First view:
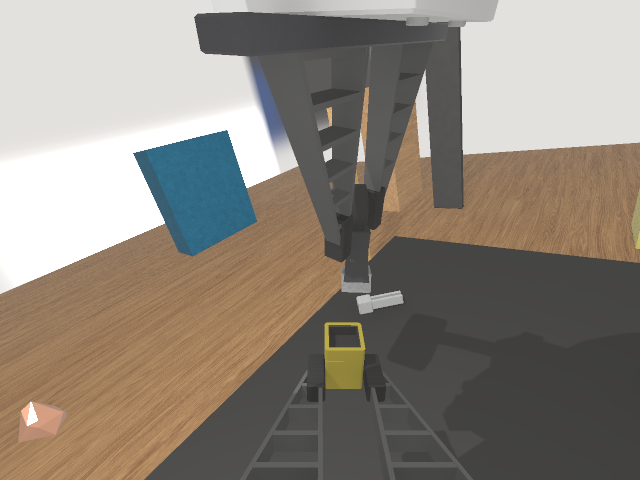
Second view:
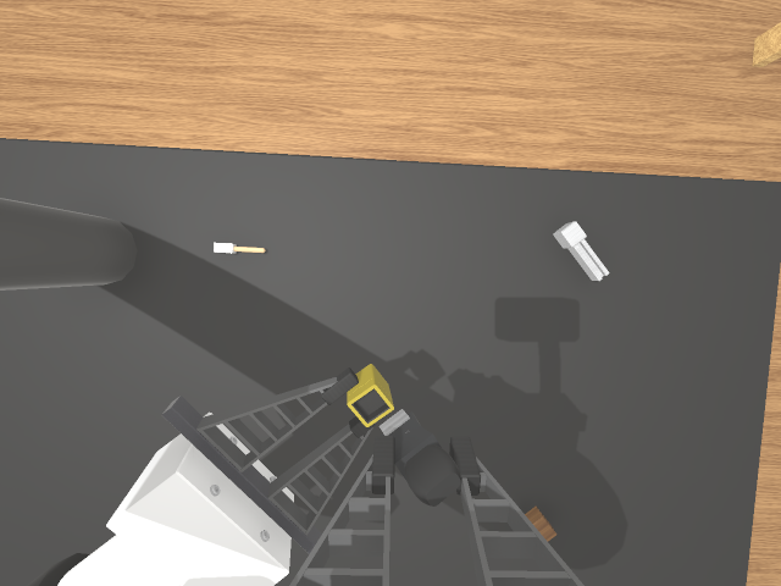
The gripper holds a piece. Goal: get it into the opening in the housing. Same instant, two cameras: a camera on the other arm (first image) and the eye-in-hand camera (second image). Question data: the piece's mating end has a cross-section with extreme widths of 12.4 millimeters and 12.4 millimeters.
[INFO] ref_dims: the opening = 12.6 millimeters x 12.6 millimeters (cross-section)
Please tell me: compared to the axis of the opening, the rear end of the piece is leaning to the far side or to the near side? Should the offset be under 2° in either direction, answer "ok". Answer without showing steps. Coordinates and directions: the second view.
Near side
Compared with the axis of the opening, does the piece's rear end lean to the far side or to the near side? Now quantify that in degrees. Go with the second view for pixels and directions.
Near side, 6°
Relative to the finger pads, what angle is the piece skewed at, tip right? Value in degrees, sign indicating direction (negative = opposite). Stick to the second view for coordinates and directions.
-19
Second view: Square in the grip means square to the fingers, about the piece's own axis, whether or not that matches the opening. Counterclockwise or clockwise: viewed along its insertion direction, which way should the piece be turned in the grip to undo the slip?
It should be turned clockwise in the grip.
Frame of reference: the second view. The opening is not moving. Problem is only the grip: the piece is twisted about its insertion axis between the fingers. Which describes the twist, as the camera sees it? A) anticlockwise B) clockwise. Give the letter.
A
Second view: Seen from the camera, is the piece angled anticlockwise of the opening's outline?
No
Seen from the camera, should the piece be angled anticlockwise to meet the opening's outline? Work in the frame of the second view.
Yes
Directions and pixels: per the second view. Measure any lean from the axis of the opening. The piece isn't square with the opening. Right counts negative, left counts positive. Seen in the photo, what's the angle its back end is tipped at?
-12°
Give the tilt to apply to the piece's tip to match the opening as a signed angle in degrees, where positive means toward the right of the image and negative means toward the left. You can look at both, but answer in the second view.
+12°
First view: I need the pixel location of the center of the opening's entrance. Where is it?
[344, 335]
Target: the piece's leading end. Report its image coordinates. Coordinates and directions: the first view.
[355, 287]
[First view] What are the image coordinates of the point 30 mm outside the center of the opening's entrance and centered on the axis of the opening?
[346, 279]
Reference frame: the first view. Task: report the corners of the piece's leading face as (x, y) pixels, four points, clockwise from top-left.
[342, 282], [368, 283], [369, 292], [342, 292]
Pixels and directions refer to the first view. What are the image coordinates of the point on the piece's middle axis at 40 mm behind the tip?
[357, 197]
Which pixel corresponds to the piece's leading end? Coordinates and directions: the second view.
[397, 427]
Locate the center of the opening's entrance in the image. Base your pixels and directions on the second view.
[370, 406]
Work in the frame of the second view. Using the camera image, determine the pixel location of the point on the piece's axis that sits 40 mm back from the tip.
[436, 480]
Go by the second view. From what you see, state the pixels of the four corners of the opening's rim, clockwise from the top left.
[352, 404], [373, 389], [388, 408], [367, 422]
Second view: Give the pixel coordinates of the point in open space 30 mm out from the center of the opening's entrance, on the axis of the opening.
[376, 445]
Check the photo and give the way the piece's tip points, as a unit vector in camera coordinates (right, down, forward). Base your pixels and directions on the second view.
[-0.31, -0.09, 0.95]
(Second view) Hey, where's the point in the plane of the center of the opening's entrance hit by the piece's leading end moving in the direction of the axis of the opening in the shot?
[391, 403]
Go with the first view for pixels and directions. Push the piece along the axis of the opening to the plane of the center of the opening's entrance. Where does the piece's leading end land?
[353, 322]
